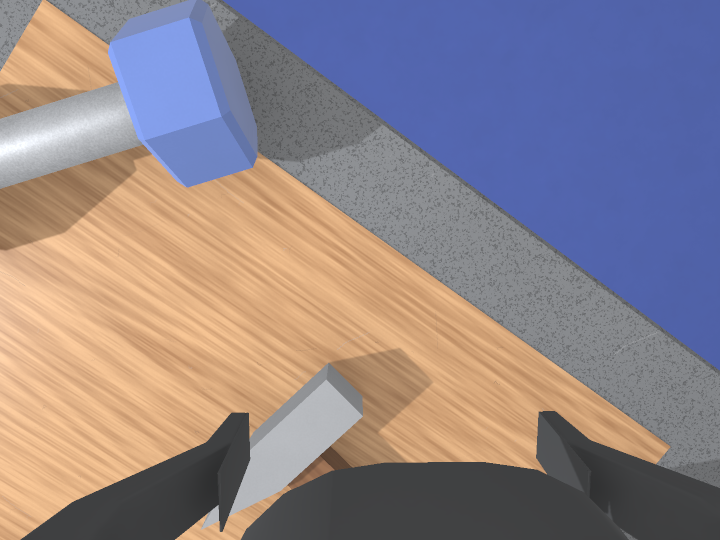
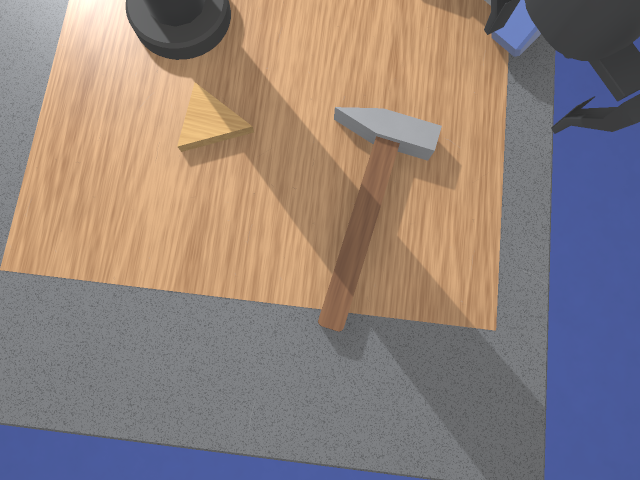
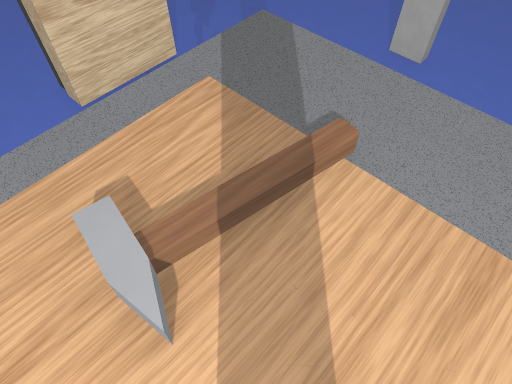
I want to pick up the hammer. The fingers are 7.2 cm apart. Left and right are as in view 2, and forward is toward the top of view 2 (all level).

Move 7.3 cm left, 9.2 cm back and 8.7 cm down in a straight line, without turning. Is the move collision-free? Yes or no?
Yes
